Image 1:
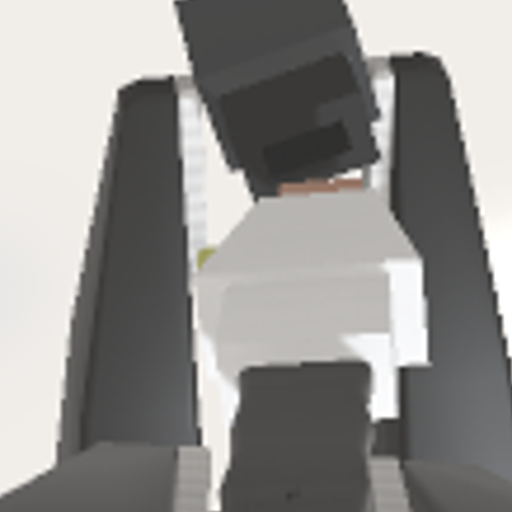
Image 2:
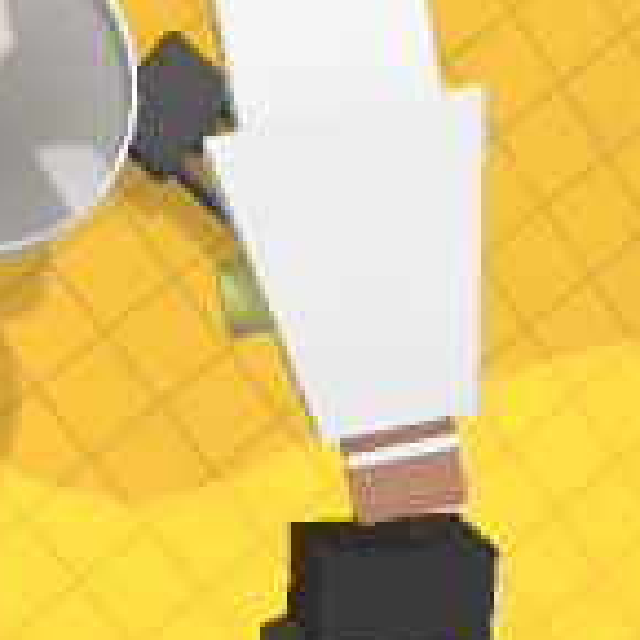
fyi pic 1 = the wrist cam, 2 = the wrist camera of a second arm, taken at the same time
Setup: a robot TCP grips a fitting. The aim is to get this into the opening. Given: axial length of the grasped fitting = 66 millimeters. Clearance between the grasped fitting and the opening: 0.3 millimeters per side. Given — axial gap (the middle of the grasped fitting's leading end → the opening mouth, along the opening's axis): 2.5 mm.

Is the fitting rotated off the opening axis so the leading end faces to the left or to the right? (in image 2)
Right
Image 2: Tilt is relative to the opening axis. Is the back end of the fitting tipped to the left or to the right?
left
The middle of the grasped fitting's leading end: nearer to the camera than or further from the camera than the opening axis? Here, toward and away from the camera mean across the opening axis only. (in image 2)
Nearer
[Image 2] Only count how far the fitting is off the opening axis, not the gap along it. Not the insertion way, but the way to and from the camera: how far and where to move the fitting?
3.1 mm farther from the camera
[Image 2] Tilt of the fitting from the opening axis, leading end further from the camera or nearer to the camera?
Nearer
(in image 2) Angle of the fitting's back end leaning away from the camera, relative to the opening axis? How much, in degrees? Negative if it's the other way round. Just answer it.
12
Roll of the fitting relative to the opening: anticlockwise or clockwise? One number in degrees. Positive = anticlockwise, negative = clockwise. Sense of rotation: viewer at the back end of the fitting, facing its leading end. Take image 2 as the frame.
-11
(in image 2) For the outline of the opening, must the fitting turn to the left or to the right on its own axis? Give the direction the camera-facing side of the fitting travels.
Right
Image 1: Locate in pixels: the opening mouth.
[306, 149]
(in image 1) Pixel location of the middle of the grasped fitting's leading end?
[322, 195]
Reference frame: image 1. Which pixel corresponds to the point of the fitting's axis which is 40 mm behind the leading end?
[301, 427]
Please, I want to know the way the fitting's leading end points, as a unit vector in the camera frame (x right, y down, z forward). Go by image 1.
[0.11, -0.47, 0.87]
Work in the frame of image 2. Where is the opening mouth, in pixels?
[392, 534]
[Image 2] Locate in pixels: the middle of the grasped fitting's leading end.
[411, 513]
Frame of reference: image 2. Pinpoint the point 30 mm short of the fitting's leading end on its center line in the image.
[318, 26]
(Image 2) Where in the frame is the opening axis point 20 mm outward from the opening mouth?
[408, 223]
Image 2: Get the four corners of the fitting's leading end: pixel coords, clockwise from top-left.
[355, 522], [461, 500], [469, 503], [359, 526]
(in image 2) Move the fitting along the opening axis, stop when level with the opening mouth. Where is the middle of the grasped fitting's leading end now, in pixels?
[409, 551]
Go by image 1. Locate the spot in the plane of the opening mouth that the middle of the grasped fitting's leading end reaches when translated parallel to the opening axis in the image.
[316, 178]
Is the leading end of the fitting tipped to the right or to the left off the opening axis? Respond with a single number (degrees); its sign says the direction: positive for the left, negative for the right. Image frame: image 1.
-9
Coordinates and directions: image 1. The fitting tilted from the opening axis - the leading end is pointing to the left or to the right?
Right
